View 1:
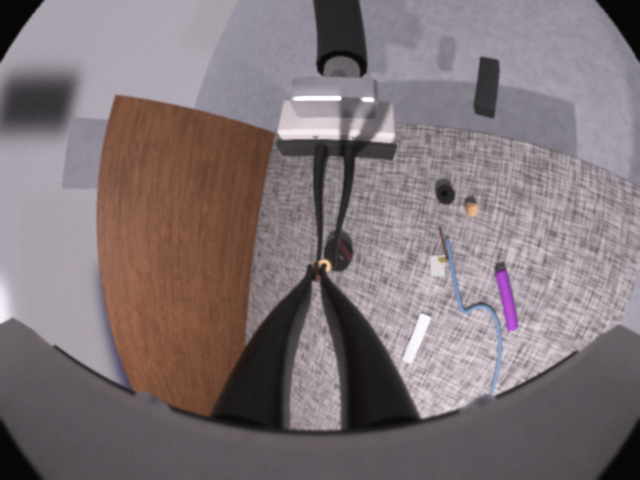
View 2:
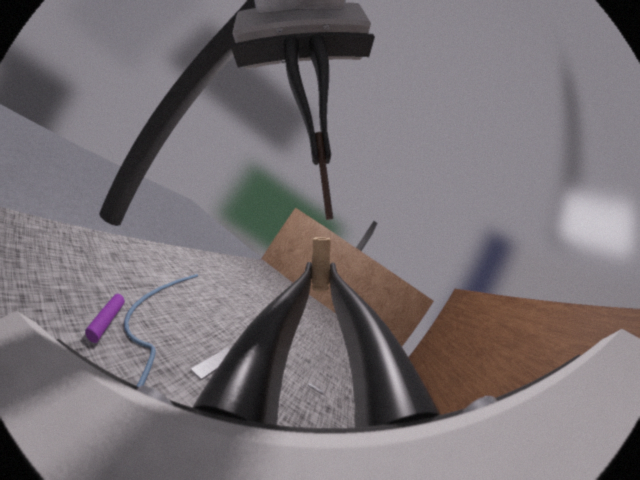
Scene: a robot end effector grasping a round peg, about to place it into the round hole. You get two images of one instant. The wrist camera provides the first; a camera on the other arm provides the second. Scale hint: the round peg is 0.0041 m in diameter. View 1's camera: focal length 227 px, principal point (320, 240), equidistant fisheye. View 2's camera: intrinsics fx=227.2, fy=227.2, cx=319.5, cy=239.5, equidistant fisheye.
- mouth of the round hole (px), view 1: (323, 265)
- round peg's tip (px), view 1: (316, 264)
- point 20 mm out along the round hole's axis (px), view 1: (320, 266)
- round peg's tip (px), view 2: (329, 219)
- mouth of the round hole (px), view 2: (321, 238)
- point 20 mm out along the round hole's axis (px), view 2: (322, 201)
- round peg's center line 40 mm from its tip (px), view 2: (320, 148)
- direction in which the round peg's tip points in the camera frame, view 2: [0.12, 0.99, 0.02]
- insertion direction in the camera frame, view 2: [-0.02, 0.99, 0.12]
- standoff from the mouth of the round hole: 10.4 mm
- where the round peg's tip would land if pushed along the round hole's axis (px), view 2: (329, 238)
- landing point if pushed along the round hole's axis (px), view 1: (318, 263)

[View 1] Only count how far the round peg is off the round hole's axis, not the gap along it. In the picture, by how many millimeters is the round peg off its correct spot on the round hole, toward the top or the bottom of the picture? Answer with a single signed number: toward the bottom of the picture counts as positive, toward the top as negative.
-1.5 mm

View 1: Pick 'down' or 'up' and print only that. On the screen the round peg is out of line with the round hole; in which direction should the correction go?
down

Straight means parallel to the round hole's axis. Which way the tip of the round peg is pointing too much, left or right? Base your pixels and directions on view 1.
It points too much to the left.

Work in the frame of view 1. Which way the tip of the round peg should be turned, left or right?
It should be turned to the right.

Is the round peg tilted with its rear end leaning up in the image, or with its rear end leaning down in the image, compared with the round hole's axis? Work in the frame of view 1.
down

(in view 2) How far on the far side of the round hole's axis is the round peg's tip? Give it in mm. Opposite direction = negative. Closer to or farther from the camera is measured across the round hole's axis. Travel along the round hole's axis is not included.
-1.1

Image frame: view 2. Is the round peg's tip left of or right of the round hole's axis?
right

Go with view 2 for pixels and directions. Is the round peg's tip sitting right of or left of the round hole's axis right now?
right
